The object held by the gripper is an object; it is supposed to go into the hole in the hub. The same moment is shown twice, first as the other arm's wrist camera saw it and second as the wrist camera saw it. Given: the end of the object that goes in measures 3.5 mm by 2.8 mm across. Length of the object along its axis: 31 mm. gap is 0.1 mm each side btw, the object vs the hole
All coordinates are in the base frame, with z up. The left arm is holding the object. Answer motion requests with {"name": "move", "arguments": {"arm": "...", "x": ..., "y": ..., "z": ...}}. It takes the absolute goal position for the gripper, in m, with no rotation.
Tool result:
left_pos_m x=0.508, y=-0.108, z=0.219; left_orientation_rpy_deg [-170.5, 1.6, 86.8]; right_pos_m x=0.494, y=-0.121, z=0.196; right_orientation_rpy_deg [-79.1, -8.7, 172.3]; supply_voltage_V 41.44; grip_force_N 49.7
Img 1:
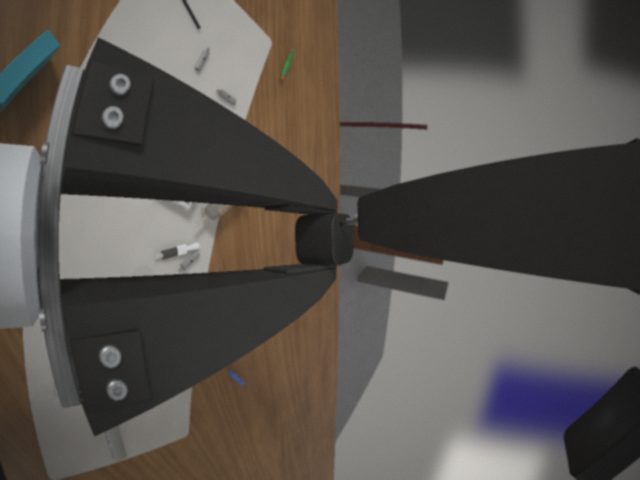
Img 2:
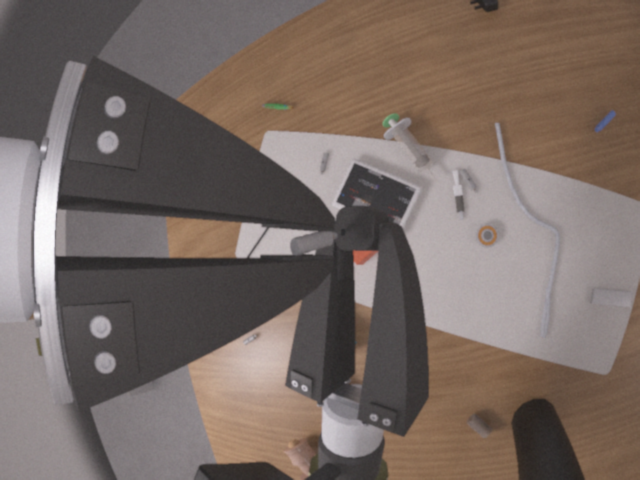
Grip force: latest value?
49.7 N

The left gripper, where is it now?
x=0.508, y=-0.108, z=0.219

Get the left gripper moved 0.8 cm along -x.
{"name": "move", "arguments": {"arm": "left", "x": 0.500, "y": -0.108, "z": 0.219}}
